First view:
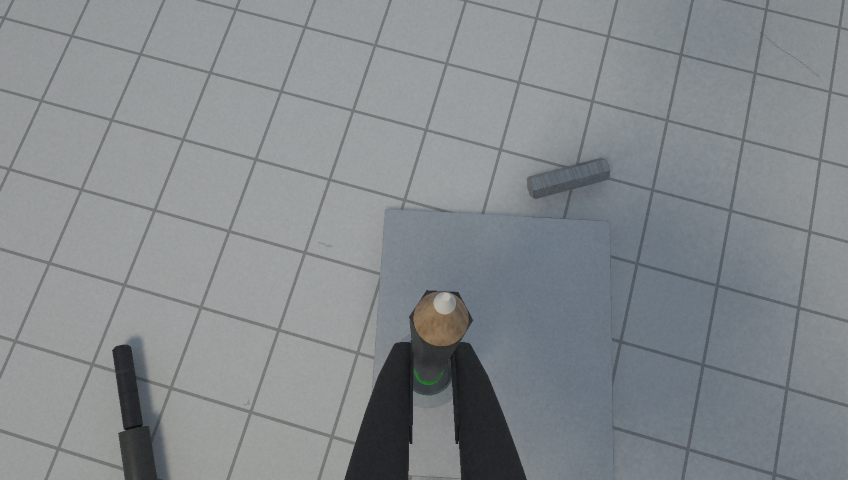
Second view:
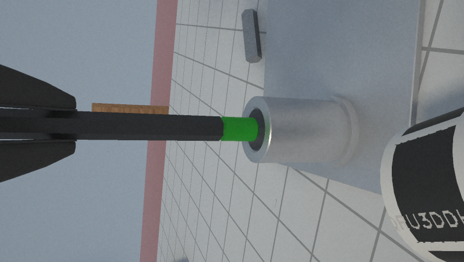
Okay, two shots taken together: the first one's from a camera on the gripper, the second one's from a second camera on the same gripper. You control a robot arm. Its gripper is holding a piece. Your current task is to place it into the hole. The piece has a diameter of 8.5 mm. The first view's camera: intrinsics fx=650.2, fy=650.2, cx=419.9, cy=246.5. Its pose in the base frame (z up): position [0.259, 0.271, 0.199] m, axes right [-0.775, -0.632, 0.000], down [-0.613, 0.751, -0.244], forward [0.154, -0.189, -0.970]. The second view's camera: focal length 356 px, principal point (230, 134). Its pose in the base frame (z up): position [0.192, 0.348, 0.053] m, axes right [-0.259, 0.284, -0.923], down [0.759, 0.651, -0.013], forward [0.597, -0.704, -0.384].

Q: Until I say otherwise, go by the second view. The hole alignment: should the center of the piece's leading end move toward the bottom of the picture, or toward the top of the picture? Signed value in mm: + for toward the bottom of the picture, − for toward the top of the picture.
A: 0.0
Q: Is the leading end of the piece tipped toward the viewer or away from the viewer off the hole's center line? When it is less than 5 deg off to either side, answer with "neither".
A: neither
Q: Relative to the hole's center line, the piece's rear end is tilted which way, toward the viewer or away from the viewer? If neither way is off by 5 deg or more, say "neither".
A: neither
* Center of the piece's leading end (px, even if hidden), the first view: (428, 371)
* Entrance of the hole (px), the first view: (428, 368)
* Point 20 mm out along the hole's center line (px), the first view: (429, 363)
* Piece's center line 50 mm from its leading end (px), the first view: (431, 358)
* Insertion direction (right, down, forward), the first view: [0.00, 0.24, 0.97]
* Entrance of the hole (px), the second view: (254, 129)
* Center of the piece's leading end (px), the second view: (254, 129)
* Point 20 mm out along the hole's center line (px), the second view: (200, 128)
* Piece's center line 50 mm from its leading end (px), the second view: (106, 126)
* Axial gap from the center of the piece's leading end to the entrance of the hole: 0.2 mm
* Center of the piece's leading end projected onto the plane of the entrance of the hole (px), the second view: (255, 129)
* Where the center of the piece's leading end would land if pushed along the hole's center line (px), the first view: (428, 371)
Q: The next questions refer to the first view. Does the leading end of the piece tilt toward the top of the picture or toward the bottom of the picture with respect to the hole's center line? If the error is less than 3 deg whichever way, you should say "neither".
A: neither
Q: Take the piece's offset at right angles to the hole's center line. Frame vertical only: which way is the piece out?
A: Toward the bottom
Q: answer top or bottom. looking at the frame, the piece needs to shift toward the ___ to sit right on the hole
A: top
